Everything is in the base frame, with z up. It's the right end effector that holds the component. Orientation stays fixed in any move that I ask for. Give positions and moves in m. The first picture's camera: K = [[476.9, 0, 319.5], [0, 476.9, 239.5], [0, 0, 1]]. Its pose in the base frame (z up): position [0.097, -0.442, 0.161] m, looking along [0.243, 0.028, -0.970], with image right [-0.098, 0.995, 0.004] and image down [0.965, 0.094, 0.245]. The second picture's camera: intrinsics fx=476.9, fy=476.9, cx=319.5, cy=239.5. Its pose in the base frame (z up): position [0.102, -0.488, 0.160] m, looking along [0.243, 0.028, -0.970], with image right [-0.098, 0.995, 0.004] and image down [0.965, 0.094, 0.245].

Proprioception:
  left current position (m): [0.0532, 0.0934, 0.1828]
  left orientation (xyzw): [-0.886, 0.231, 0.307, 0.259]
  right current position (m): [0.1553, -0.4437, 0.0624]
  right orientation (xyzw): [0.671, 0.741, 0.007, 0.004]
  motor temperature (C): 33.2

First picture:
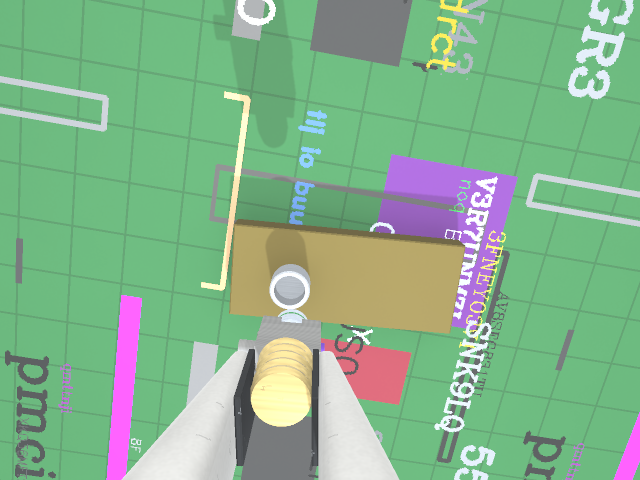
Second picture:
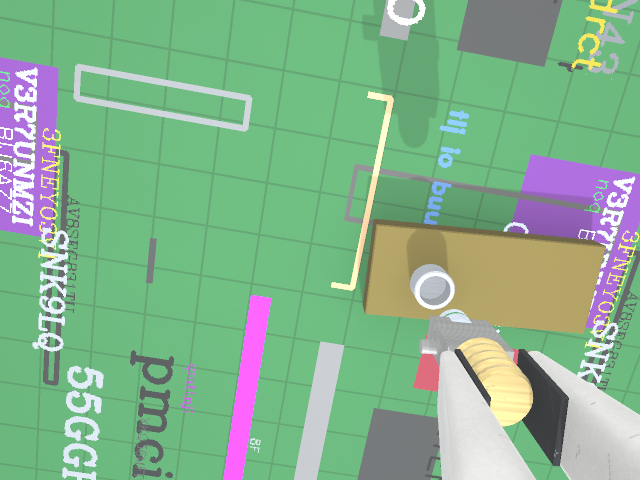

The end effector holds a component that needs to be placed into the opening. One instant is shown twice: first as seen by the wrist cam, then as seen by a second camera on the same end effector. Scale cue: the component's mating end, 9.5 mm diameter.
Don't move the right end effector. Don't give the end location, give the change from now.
[0.0000, 0.0000, 0.0000]
